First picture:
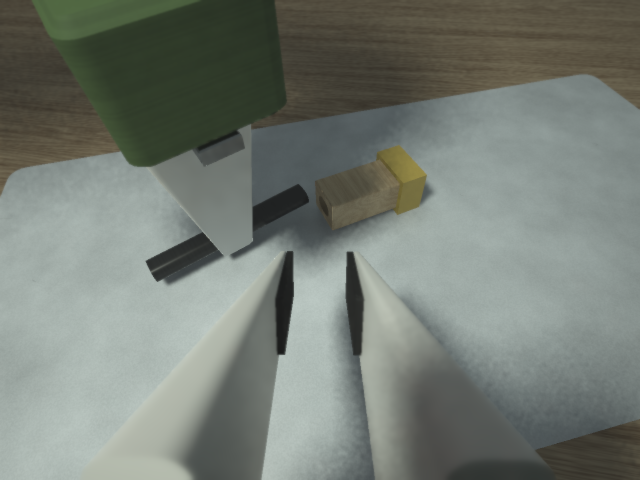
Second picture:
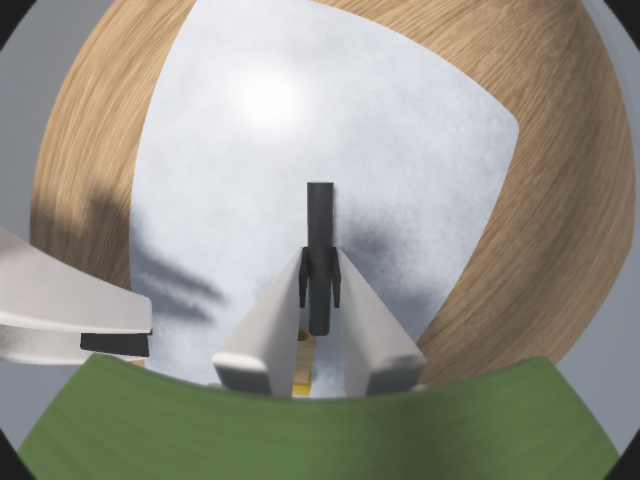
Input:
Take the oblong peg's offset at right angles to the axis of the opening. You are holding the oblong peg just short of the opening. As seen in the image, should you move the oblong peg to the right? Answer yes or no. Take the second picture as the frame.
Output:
No

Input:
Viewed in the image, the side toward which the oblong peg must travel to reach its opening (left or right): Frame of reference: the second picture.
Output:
Left

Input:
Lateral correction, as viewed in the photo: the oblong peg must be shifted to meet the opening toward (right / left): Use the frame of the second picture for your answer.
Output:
Left

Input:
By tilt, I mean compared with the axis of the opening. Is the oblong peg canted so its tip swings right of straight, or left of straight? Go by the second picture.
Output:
Right

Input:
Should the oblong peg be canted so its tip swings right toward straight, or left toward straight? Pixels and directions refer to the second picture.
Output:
Left

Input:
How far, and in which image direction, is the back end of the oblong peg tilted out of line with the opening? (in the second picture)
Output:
10° to the left
